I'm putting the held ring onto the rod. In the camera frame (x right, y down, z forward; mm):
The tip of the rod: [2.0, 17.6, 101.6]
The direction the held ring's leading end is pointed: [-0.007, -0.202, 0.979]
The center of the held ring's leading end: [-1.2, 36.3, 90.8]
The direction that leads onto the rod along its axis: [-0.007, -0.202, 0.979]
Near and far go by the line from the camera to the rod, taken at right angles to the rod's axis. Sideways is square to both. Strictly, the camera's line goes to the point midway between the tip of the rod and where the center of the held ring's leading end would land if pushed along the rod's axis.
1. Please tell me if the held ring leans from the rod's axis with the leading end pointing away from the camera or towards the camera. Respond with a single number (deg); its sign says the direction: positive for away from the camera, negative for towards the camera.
0.0
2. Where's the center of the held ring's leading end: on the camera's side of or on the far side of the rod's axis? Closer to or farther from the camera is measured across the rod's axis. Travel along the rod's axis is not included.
far side
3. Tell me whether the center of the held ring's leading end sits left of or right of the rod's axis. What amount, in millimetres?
3.6 mm left
